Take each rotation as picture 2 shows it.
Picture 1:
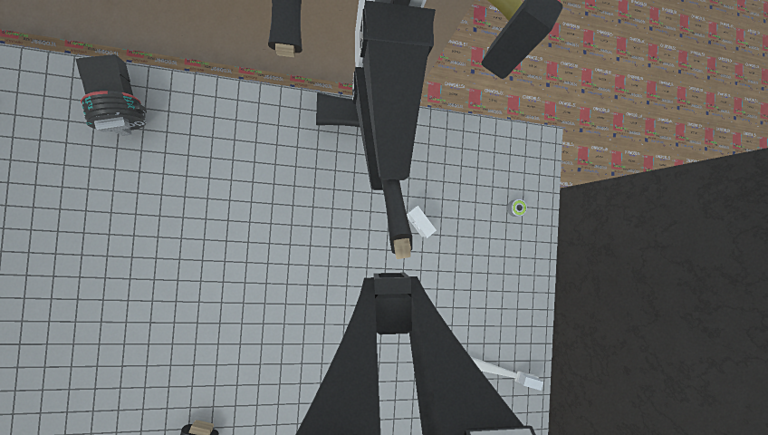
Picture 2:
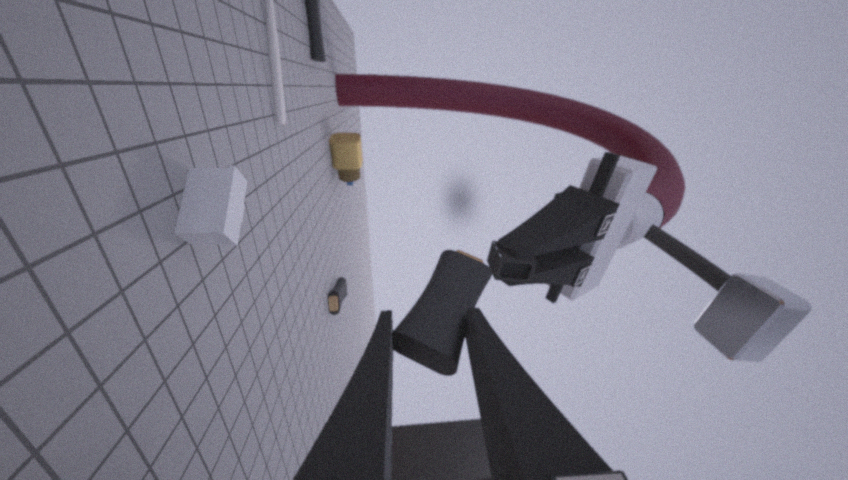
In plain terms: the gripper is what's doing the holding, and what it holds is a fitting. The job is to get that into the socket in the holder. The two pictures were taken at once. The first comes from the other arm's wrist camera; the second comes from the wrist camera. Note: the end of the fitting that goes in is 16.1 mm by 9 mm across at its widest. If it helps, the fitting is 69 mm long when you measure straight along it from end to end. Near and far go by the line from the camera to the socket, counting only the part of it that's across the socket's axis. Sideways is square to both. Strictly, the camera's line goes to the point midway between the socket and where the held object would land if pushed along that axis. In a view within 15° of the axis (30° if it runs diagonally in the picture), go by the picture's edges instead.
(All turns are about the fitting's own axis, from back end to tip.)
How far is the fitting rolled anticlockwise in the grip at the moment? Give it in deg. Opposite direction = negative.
-13
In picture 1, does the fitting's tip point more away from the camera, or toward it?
toward
